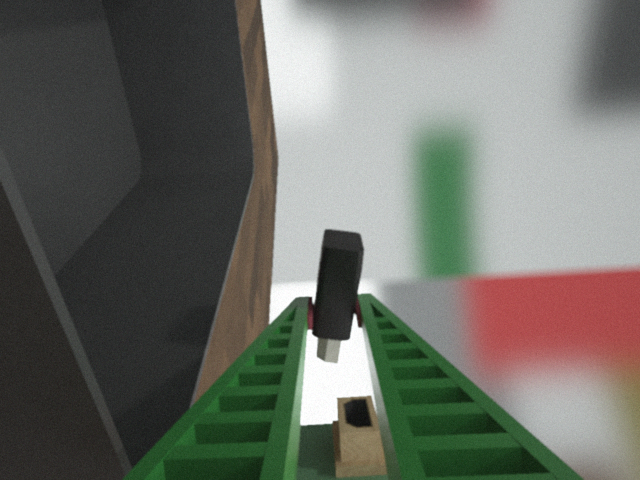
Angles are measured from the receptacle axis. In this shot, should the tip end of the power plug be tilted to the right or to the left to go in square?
It should be tilted to the right.
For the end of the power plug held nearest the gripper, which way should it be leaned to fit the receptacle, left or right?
left
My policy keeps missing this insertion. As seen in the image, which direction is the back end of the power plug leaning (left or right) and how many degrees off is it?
Right, 10.2 degrees
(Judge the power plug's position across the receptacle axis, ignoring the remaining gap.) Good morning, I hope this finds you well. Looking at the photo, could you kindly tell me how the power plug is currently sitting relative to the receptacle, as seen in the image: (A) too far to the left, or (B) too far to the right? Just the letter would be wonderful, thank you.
A
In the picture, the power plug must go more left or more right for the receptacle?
More right
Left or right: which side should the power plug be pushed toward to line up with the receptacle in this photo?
right
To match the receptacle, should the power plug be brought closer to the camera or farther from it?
Closer
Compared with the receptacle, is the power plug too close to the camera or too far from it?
Too far
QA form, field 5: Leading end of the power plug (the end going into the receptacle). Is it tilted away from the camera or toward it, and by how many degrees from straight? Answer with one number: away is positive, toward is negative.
7.6°
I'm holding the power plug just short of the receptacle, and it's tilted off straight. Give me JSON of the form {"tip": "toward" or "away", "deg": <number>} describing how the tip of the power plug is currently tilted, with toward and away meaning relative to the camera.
{"tip": "away", "deg": 7.6}
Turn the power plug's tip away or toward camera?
toward
